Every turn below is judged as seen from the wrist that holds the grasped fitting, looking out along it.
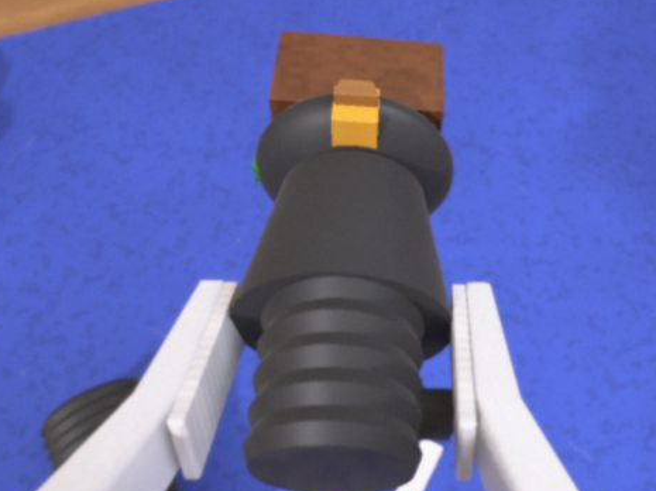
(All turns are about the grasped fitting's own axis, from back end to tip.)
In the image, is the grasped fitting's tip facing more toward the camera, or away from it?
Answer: away
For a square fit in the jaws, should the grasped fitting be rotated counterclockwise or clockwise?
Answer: counterclockwise
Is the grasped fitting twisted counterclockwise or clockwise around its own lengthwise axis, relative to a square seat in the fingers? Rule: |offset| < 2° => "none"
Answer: clockwise
